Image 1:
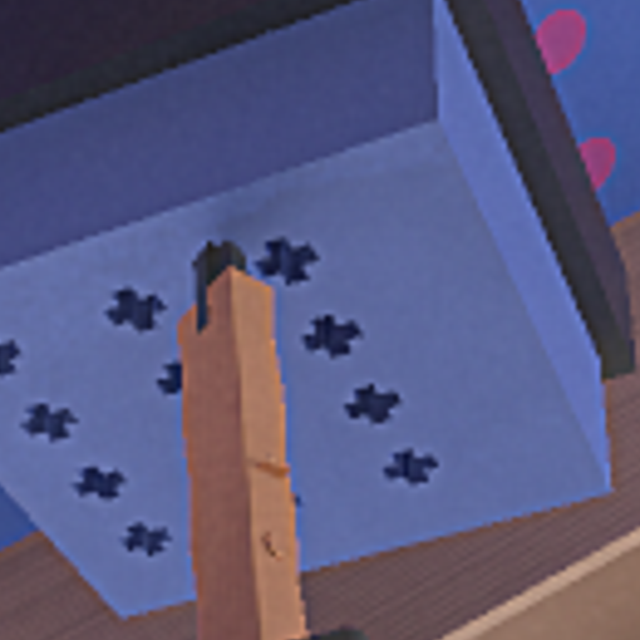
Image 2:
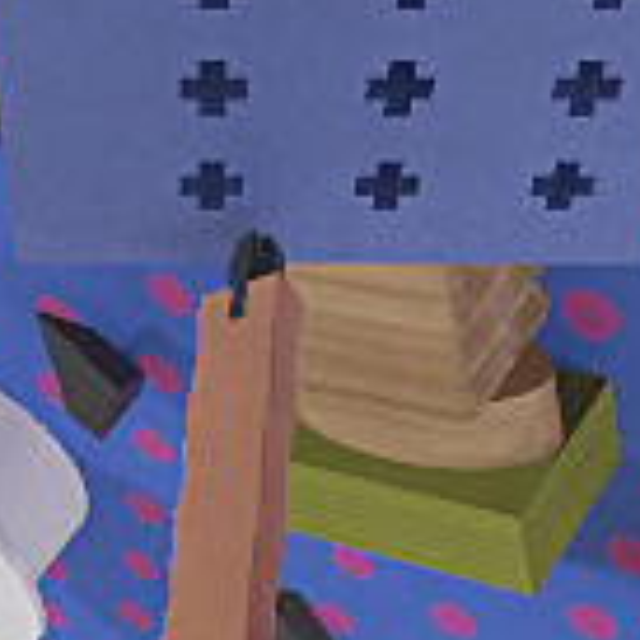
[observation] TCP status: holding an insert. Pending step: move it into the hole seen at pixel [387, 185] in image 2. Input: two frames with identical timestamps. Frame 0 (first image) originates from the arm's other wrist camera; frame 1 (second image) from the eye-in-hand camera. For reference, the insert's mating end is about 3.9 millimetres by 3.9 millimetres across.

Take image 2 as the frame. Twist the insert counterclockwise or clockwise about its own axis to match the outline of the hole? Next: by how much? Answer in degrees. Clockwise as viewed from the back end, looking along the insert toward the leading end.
29° clockwise

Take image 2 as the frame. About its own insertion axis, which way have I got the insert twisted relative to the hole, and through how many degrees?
Counterclockwise, through 29 degrees.
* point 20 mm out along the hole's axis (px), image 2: [401, 416]
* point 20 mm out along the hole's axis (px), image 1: [122, 527]
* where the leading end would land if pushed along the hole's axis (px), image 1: [220, 237]
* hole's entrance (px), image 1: [134, 310]
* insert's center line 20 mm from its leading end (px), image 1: [237, 468]
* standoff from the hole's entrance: 0.001 m

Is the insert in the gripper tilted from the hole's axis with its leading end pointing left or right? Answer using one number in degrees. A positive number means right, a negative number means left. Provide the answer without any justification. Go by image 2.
5

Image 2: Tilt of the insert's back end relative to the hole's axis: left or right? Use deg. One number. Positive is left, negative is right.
5
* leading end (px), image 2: [258, 242]
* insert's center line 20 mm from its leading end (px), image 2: [235, 470]

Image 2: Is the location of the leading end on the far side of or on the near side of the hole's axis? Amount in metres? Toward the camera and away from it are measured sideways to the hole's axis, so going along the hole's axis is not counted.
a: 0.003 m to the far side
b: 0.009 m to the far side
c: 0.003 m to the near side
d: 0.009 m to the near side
a

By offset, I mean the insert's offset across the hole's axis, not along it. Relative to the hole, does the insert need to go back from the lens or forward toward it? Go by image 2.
Forward toward the lens, 3 mm.
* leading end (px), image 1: [219, 251]

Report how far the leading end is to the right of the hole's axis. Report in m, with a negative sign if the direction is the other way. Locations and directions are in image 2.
-0.009

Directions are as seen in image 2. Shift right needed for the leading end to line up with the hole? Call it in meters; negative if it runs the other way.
0.009
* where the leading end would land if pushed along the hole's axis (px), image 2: [258, 227]
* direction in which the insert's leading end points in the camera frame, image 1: [-0.07, -0.86, 0.51]
